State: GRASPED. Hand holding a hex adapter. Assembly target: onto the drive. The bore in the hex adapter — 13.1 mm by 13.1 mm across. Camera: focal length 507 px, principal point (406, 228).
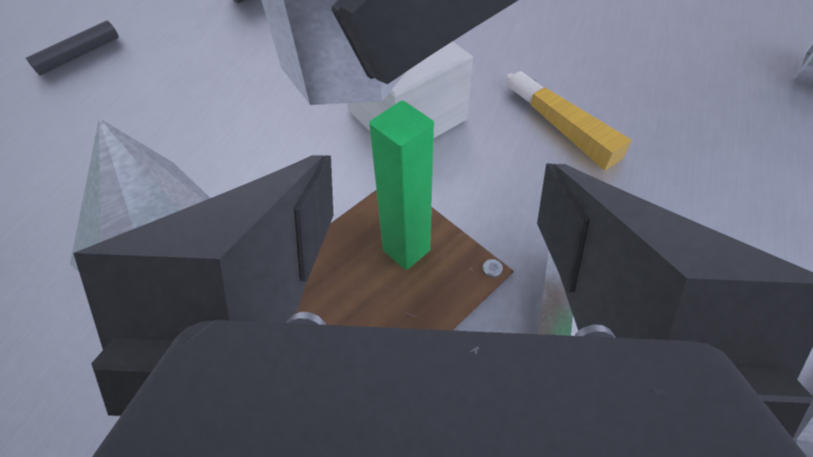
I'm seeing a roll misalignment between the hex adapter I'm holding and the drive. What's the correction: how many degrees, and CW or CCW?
18° CW

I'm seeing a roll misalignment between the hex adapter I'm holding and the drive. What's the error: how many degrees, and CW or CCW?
18° CCW

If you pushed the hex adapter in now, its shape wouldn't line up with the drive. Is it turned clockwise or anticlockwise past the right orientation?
It's turned anticlockwise past it.

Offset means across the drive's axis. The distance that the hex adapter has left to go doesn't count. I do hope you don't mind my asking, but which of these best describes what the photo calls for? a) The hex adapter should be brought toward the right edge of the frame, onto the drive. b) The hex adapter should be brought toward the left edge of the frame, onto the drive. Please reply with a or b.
a

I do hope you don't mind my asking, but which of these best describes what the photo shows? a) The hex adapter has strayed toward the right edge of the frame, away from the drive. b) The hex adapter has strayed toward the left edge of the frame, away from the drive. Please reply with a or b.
b

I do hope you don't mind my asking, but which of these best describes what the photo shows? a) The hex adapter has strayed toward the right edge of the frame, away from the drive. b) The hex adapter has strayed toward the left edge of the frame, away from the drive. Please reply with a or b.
b

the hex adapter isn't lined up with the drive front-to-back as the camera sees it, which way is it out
forward, toward the camera
